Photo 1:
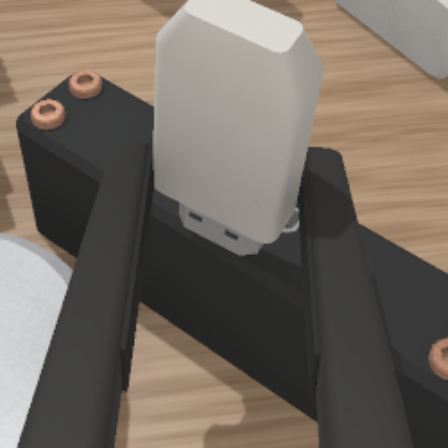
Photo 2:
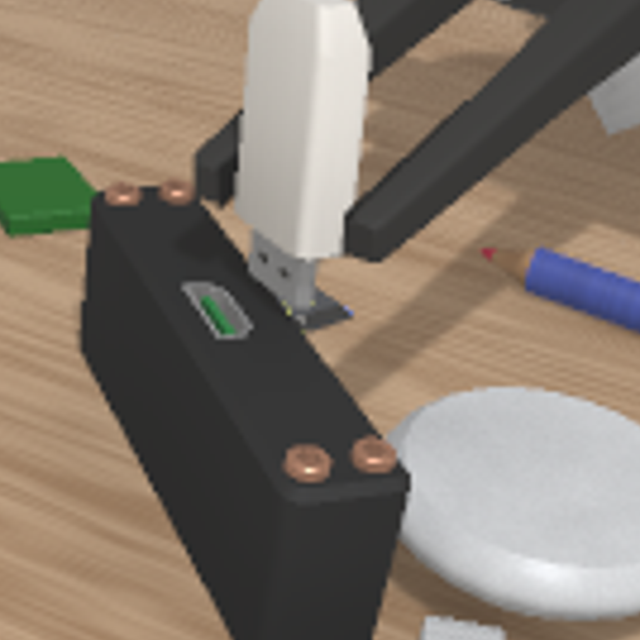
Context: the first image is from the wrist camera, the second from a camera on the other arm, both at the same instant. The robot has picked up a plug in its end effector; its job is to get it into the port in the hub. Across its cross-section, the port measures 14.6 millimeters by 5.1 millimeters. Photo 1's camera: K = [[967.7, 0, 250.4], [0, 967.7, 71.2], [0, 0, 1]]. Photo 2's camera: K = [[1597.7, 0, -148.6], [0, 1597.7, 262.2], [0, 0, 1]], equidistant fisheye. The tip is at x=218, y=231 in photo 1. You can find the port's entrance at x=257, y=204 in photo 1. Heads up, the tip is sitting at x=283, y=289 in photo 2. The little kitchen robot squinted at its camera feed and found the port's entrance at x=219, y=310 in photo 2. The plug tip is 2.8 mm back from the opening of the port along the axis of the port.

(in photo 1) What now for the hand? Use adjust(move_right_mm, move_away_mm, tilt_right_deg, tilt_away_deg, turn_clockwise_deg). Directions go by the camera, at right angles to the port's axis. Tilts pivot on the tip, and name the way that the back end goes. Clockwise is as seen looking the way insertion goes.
adjust(5.9, 7.9, -4, 3, 8)
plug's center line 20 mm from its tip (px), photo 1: x=228, y=149
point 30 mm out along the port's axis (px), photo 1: x=264, y=69
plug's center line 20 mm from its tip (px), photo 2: x=297, y=163
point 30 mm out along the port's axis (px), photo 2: x=242, y=123
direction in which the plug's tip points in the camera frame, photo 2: [0.01, 0.91, 0.40]
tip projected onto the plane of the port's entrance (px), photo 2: x=281, y=305
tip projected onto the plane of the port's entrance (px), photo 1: x=218, y=242

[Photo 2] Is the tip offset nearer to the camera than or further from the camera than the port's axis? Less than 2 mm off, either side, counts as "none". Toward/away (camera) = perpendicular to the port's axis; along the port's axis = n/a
further

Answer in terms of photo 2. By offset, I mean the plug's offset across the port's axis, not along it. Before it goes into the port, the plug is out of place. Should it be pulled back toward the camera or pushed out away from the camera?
Pulled back
